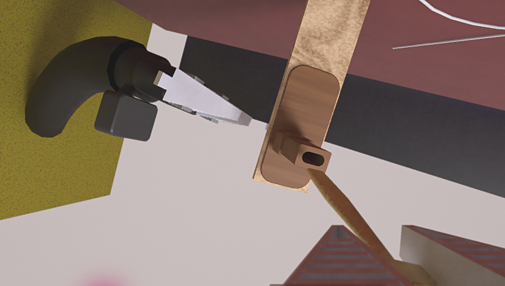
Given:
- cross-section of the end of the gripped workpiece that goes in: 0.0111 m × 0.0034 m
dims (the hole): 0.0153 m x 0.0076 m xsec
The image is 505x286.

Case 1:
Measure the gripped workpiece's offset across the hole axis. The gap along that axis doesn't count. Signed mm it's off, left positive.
3.9 mm
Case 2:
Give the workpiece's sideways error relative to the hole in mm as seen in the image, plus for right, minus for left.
-3.9 mm
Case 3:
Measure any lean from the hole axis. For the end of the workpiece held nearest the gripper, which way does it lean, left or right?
left
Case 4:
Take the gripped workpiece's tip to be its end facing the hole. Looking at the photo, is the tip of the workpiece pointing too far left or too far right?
It's pointing too far right.
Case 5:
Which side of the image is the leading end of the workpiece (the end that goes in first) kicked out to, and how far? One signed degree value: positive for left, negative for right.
-8°
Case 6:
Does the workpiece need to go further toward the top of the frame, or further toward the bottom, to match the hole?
Further toward the top
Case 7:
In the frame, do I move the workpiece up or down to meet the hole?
up
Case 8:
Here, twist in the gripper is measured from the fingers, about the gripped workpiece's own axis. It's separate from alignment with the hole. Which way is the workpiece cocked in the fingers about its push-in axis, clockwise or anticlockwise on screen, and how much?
clockwise, 13°
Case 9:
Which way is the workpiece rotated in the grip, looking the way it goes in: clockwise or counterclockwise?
clockwise
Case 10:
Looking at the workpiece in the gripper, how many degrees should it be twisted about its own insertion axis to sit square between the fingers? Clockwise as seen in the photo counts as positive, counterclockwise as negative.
-13°
